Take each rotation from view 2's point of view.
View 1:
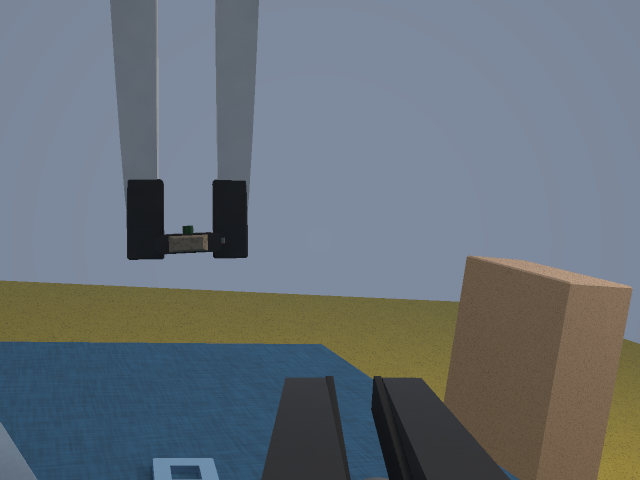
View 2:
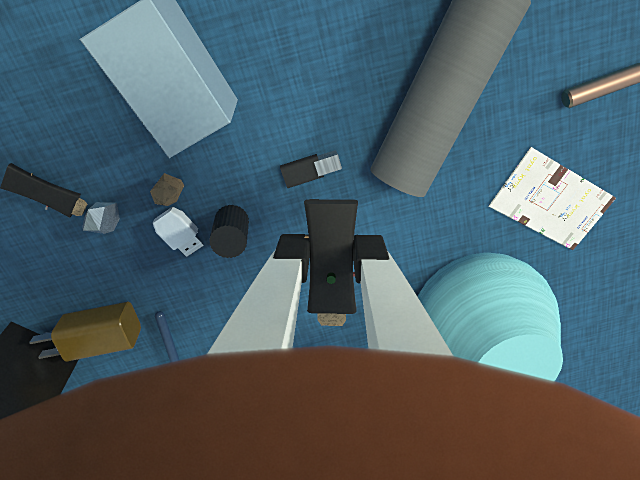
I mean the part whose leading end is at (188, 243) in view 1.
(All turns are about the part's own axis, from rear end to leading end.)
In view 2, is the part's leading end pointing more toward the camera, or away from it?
Away
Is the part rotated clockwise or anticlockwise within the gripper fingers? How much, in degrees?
Clockwise, 2°
